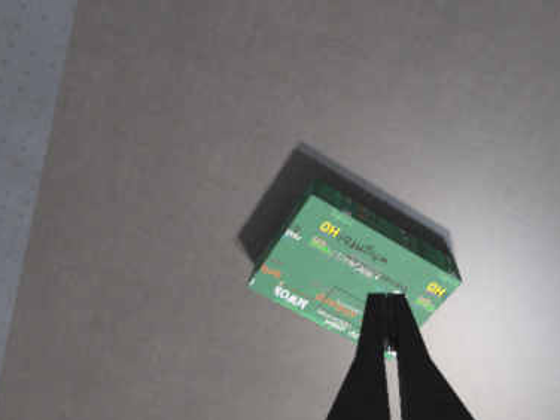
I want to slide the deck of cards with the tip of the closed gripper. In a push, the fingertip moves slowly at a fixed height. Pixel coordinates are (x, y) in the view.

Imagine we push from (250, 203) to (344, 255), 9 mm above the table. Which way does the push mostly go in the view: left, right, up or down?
right

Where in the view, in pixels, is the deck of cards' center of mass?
(354, 273)

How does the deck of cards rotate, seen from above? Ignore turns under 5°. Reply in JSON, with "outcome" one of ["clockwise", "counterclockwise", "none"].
{"outcome": "clockwise"}
